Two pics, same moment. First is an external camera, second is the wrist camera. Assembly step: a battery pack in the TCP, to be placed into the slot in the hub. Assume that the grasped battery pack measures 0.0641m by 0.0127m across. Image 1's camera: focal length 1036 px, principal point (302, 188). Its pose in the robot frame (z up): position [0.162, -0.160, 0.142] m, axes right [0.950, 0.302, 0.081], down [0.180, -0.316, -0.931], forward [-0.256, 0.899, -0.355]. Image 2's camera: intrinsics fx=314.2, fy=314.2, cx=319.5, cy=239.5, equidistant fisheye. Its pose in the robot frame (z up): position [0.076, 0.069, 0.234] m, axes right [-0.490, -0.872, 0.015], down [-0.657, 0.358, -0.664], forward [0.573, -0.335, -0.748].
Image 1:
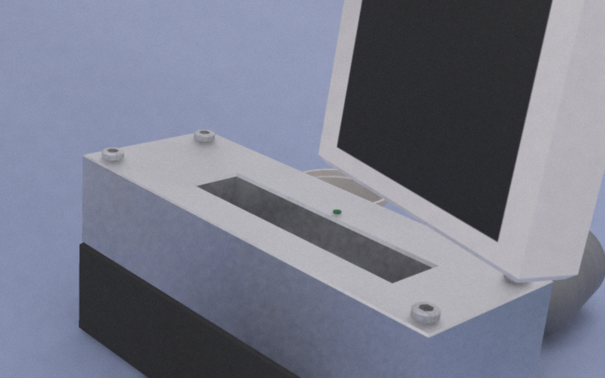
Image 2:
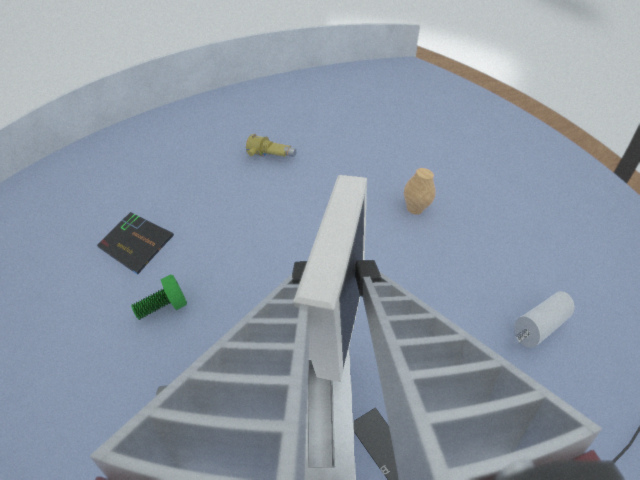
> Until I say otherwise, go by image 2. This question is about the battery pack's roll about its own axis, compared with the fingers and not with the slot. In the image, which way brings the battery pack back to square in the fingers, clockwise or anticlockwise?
anticlockwise
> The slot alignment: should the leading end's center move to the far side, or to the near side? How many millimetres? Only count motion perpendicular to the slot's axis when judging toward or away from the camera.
Near side, 45.8 mm
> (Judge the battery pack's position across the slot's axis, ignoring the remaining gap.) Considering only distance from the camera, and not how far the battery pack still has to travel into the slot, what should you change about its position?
Move it closer to the camera
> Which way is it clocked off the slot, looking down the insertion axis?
Clockwise
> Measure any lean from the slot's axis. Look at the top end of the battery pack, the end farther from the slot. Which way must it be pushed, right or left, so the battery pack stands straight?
Right
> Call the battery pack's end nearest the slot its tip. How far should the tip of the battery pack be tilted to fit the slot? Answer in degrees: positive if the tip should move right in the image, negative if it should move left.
-6°
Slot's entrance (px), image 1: (305, 221)
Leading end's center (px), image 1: (431, 214)
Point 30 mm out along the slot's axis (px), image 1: (317, 95)
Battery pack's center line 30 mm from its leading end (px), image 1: (463, 55)
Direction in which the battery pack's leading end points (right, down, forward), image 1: [-0.16, 0.94, 0.29]
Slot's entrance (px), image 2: (320, 411)
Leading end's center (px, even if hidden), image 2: (342, 327)
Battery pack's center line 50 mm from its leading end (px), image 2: (339, 277)
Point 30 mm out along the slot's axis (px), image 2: (321, 400)
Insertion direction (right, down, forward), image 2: [-0.01, 0.66, 0.75]
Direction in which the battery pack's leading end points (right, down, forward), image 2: [0.08, 0.67, 0.74]
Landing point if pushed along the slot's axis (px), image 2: (339, 341)
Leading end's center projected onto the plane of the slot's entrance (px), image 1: (418, 311)
